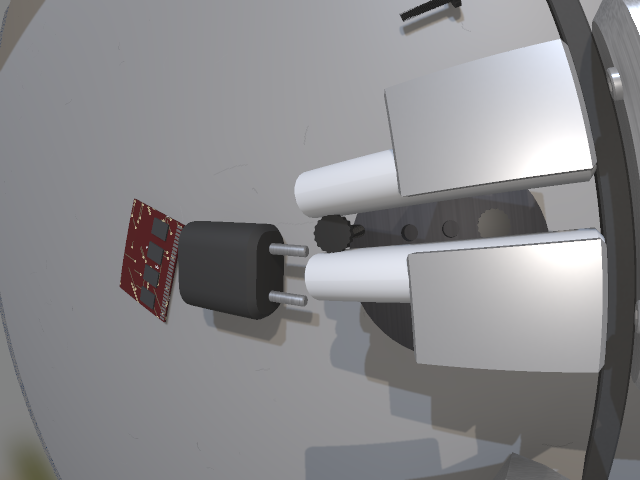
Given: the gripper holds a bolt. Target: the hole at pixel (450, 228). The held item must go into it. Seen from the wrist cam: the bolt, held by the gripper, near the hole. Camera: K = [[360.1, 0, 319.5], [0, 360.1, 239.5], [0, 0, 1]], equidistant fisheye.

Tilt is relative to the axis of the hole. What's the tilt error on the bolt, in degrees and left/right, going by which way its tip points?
3° left

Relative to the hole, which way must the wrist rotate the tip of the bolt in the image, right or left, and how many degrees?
Right, 3 degrees

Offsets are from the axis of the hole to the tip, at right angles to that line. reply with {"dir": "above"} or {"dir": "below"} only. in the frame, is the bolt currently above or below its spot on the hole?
{"dir": "below"}

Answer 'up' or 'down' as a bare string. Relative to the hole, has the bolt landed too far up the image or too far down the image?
down

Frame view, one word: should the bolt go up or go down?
up

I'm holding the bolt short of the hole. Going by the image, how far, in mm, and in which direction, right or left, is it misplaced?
27.2 mm, left

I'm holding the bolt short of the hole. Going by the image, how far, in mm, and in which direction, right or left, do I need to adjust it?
27.2 mm, right
